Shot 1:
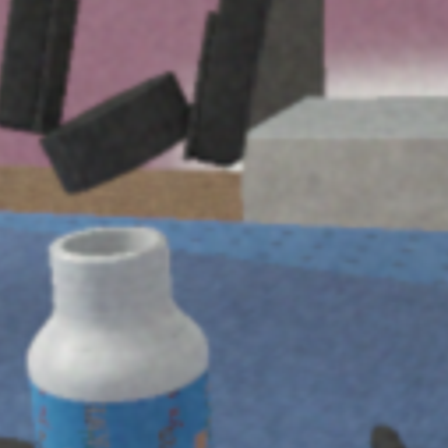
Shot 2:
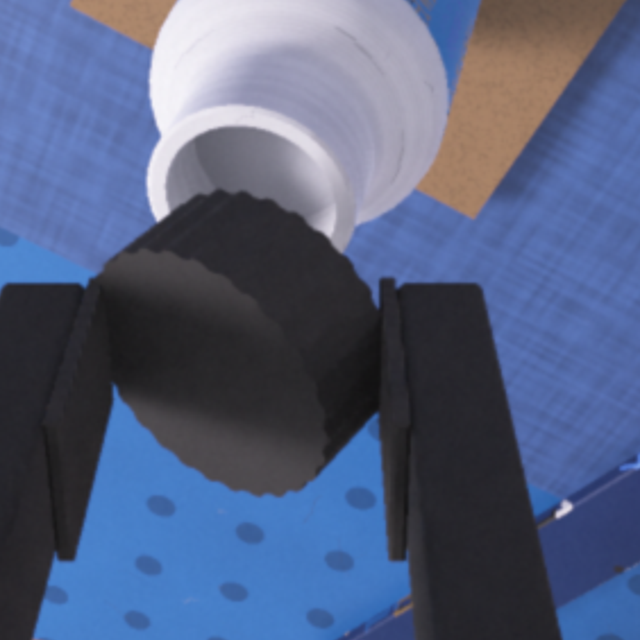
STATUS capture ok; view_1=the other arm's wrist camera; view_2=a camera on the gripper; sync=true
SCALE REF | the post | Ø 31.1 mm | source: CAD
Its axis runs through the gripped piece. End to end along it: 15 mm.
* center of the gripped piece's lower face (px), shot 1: x=132, y=159
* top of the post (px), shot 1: x=108, y=241
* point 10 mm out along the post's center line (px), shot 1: x=105, y=204
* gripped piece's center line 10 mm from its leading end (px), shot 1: x=114, y=123
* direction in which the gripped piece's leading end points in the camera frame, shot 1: [0.46, 0.87, 0.18]
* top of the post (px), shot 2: x=249, y=202
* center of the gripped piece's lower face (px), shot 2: x=272, y=314
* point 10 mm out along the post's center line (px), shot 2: x=232, y=240
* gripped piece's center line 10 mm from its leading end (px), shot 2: x=226, y=356
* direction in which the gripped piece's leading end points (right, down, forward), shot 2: [0.56, -0.53, 0.63]
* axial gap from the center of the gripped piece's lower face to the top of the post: 22.3 mm
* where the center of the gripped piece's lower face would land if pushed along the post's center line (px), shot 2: x=307, y=223
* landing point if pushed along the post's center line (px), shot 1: x=138, y=244

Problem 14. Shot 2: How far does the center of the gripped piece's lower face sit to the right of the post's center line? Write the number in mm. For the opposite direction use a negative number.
+9.0

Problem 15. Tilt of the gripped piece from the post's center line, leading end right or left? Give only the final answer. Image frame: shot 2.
right

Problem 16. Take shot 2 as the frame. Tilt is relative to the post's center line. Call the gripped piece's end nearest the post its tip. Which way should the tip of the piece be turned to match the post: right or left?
Left

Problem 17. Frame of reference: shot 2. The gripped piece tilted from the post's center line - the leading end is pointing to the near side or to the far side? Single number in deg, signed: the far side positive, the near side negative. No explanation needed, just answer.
-10.5

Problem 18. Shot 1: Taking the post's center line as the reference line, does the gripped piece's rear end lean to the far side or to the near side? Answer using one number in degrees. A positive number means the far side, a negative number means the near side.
+3.2
